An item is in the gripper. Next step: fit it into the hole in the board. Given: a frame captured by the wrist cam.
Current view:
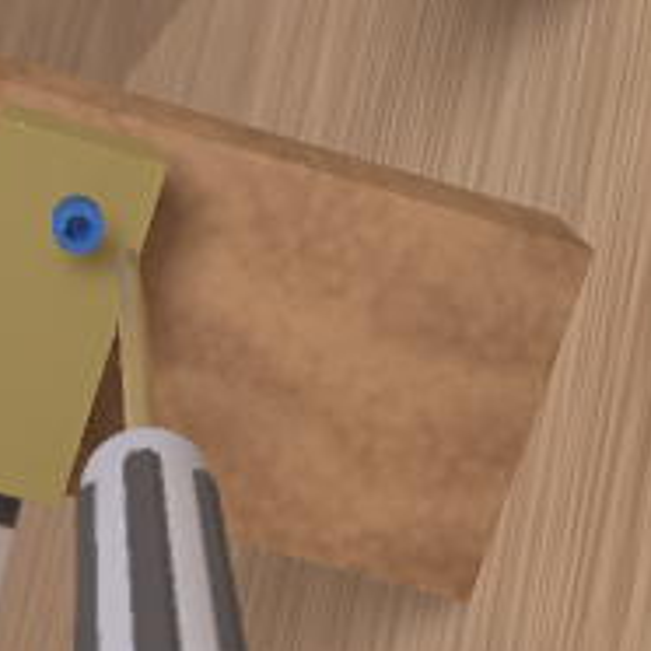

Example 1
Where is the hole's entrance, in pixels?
[78, 228]
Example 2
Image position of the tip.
[127, 257]
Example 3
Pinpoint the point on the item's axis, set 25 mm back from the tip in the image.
[132, 313]
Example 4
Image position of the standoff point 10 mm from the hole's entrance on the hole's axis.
[81, 249]
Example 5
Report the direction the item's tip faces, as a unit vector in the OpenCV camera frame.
[0.00, -0.18, 0.98]
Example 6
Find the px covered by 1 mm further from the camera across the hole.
7.5
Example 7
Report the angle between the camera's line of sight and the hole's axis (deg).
15°
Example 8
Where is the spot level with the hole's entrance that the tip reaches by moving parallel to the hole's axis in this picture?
[127, 257]
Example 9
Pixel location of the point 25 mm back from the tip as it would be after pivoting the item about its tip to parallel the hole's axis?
[141, 315]
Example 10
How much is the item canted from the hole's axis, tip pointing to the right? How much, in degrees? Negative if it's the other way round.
2
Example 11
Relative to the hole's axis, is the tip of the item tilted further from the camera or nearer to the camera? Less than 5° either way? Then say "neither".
neither
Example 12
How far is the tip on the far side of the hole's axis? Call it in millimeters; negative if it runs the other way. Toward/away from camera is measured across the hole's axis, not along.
5.1
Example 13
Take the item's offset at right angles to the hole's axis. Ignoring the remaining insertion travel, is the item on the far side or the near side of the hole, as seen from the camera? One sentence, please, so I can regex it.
It is on the far side.
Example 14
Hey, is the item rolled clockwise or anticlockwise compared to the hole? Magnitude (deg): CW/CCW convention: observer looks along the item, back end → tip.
Can't tell exactly from this view: somewhere between 1° clockwise and 32° anticlockwise. A closer look or another angle would help.
